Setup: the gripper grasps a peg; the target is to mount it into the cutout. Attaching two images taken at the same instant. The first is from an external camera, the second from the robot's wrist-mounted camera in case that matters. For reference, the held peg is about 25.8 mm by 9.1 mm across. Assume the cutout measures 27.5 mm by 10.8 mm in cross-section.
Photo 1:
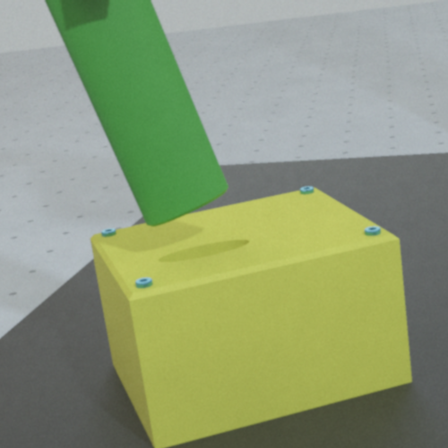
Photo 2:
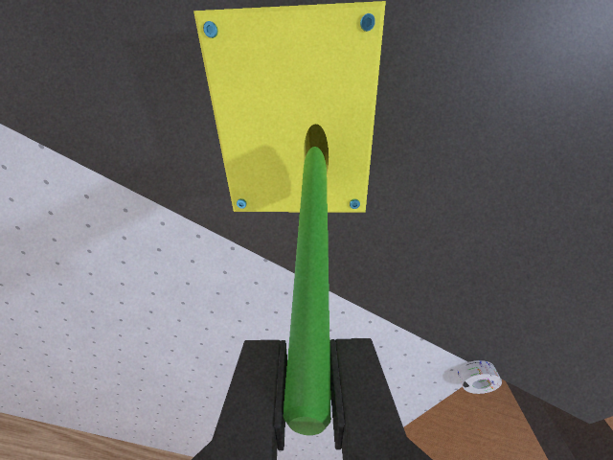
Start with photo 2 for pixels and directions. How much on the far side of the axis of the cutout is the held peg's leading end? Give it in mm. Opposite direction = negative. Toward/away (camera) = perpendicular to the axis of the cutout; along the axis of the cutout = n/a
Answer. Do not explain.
+2.5

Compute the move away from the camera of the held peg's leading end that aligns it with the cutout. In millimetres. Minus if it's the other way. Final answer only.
-2.5

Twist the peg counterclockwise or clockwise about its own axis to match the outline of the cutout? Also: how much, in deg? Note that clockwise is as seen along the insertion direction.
counterclockwise, 1 degree

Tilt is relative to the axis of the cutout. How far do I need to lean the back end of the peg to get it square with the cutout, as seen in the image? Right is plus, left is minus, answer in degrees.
-3°

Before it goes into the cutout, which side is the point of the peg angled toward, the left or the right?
It's angled toward the left.

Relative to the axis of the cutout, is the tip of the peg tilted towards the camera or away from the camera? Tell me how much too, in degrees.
towards, 14 degrees

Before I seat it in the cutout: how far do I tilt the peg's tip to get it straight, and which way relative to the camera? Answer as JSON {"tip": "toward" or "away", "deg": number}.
{"tip": "away", "deg": 14}

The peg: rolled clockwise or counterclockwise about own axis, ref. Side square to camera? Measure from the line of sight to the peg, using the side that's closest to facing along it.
counterclockwise
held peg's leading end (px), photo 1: x=189, y=208
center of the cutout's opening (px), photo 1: x=204, y=250
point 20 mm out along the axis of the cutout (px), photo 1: x=194, y=184
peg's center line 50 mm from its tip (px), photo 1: x=118, y=46
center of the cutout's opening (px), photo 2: x=316, y=157
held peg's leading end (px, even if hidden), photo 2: x=314, y=174
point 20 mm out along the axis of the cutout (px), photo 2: x=313, y=175
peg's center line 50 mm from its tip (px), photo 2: x=311, y=287
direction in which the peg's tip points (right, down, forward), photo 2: [0.04, -0.73, 0.68]
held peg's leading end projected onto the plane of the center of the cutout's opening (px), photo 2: x=316, y=163
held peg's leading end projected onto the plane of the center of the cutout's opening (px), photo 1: x=195, y=252

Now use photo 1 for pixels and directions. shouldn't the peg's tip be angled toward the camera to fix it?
yes

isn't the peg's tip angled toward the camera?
no
